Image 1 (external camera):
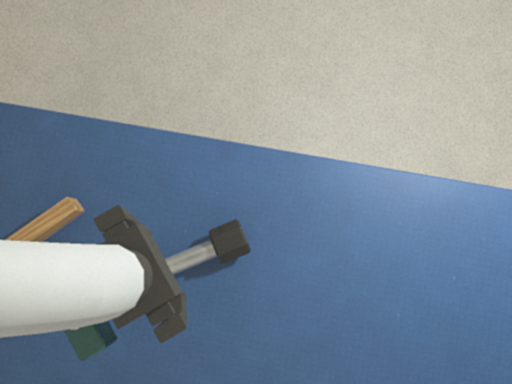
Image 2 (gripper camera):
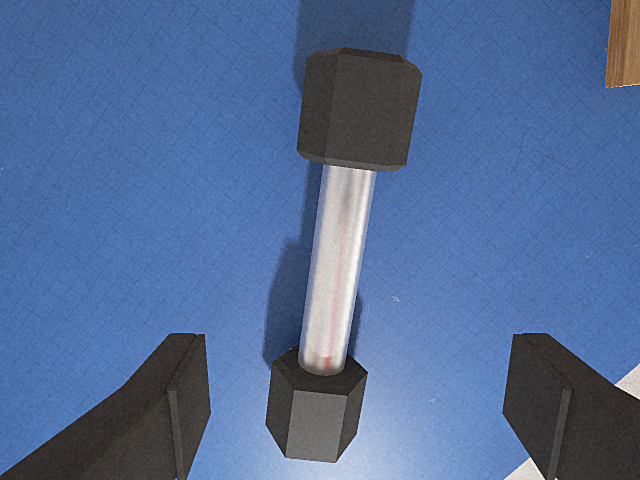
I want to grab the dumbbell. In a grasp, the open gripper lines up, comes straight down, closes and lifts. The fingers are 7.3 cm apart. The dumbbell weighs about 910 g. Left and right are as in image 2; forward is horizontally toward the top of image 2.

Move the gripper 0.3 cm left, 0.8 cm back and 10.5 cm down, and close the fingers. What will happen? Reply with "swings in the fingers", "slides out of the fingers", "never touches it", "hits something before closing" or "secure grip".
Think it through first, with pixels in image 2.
Open fingertips: (258, 265) and (406, 265)
Their height above the table: 1.4 cm
Way in: clear.
The fingers overlap it by 1.9 cm from their tips.
Width at the pads: 2.6 cm
Once gripped, the pads press on it about 5° from head-on.
Weight: about 910 g
Center of mass: (334, 269), 0.0 cm horizontally from the middle of where it's gripped
The pads can hold that.
Answer: secure grip

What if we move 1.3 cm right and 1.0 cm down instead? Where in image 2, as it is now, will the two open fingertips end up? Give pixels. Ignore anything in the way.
(265, 352) and (537, 352)
